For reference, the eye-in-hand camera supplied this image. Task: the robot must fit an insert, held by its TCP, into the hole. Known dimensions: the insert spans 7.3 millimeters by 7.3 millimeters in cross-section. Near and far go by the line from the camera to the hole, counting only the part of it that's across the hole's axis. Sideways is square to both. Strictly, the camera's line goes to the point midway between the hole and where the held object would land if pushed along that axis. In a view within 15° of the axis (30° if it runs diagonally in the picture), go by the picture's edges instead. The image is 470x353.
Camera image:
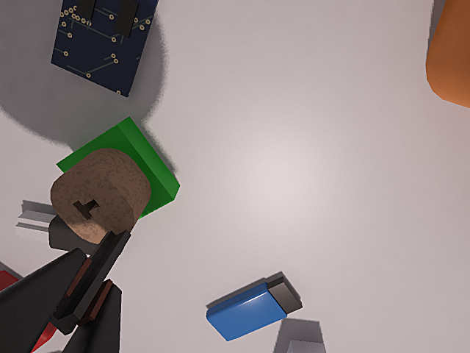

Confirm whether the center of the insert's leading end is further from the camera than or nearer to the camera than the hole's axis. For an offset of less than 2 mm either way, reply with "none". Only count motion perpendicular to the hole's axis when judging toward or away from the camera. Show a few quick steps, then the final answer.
Leading end at (121,236), hole at (88,207)
Gap along the axis ≈ 2.1 mm
Pushed straight in, it lands at (123,233)
Its miss has a component of 3.3 px further from the camera
Scale that way ≈ 2.34 px/mm
Offset = 3.3 / 2.34 = 1.4 mm
Answer: none
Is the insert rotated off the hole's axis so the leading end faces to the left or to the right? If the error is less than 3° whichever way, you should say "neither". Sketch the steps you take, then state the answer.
Leading end at (121,236)
30 mm back along its center line: (78,302)
If it were straight, that would be at (80,302)
The difference has a component of 2.1 px to the left
At about 3.88 px/mm, that's 2.1 / 3.88 = 0.5 mm
Its tail end leans asin(0.5 / 30) = 1° that way, so its leading end points to the right
Answer: neither
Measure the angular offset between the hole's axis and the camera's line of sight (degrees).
39°
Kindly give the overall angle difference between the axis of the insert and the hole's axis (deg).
1°
